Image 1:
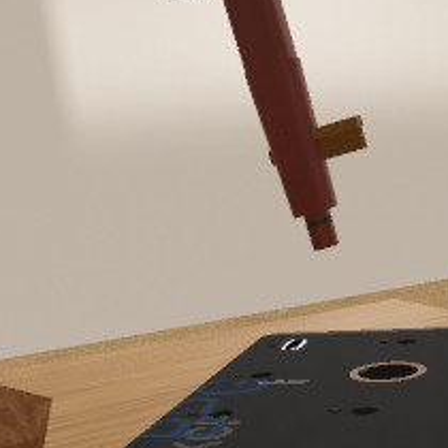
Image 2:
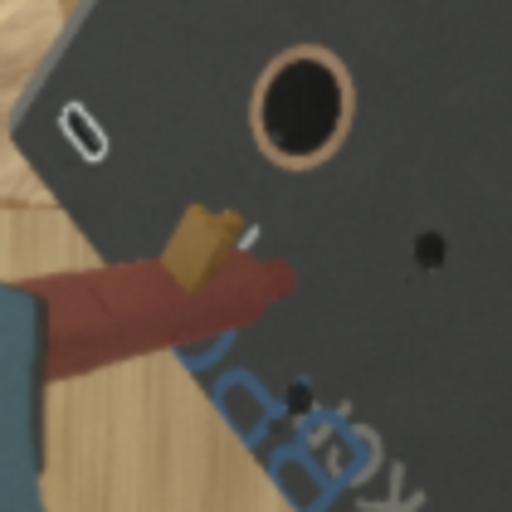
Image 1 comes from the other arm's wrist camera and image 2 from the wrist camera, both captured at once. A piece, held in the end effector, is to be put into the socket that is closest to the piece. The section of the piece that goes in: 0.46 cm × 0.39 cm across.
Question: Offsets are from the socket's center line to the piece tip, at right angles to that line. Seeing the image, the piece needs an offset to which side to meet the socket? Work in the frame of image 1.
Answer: The right

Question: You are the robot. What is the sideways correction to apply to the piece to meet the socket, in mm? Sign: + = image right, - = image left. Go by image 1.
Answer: +3.9 mm

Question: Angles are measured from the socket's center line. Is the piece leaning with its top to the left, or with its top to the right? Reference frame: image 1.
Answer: Top to the left

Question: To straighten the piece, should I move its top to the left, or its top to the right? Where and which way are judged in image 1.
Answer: Top to the right

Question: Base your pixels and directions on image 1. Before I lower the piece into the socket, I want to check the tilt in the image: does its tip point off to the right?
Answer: Yes

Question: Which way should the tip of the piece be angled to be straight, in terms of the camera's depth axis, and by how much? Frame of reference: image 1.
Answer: Away from the camera, 2°

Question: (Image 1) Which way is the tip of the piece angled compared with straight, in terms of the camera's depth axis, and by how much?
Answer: Toward the camera, 2°

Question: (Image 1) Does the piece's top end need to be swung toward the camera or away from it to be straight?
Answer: The top end needs to be swung toward the camera.
